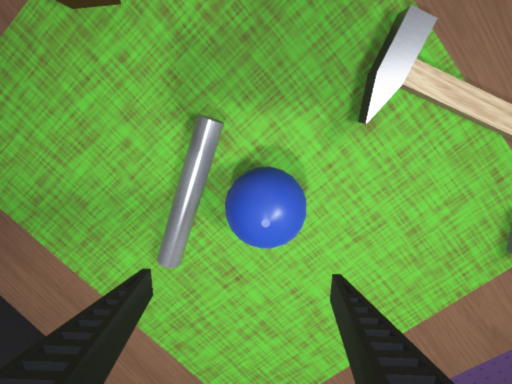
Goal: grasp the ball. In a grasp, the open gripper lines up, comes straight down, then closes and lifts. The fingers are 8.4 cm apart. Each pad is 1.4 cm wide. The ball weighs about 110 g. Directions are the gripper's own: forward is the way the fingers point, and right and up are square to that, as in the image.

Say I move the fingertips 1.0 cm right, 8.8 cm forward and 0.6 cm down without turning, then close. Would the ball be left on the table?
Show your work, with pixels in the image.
Open fingertips: (208, 222) and (318, 224)
Their height above the table: 6.6 cm
Way in: clear.
The fingers overlap it by 0.4 cm from their tips.
They meet a corner or a slope.
That's too steep for friction to hold.
Answer: Yes.
